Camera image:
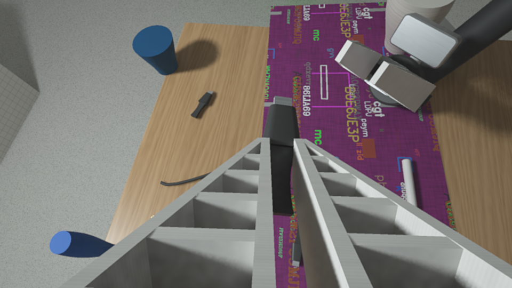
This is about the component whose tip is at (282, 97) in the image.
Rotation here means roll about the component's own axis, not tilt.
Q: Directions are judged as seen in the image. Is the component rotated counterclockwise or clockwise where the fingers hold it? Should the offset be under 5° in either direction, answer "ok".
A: clockwise
